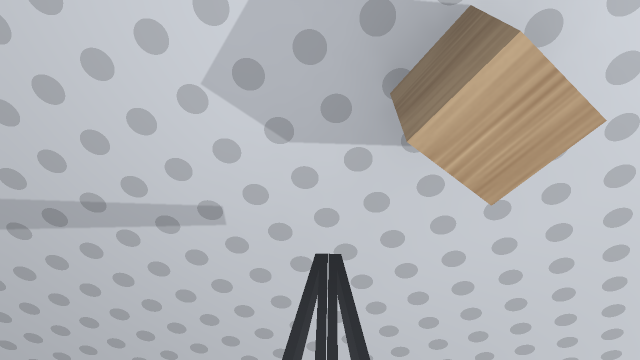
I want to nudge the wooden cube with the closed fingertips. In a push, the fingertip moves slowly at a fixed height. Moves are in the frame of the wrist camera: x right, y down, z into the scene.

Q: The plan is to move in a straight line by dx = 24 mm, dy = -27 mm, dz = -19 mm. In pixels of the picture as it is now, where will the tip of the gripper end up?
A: [454, 149]

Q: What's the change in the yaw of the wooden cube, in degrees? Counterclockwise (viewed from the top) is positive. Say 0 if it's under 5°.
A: 0

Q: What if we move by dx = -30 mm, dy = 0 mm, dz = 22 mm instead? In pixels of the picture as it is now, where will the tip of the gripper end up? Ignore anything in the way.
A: [230, 246]
